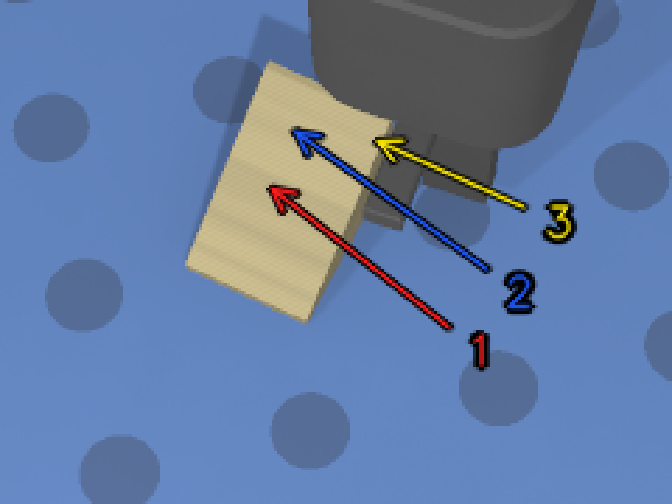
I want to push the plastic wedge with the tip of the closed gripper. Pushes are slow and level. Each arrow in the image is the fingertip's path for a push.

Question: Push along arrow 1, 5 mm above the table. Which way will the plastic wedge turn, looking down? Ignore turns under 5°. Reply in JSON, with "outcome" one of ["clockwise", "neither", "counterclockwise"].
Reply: {"outcome": "clockwise"}

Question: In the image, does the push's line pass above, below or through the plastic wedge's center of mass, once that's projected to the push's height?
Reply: Below it

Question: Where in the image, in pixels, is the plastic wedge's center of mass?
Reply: (300, 179)

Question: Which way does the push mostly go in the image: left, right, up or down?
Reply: left

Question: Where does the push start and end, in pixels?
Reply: From (448, 327) to (272, 188)
